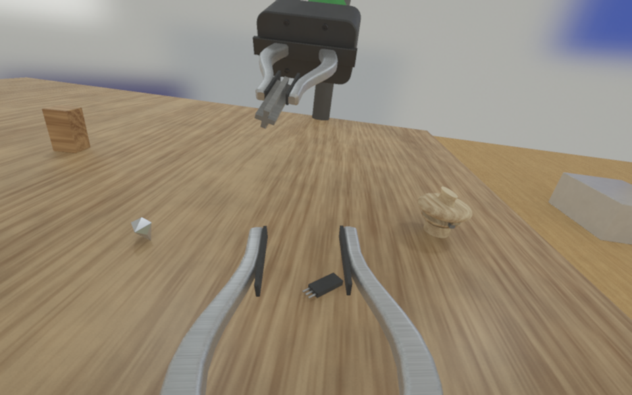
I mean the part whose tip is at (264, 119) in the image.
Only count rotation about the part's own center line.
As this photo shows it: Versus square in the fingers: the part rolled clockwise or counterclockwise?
clockwise

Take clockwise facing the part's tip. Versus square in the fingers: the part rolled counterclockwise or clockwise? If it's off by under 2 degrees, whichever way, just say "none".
clockwise

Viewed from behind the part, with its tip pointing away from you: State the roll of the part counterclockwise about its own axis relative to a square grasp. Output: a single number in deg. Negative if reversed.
14

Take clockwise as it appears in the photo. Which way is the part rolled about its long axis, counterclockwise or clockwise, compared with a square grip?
clockwise
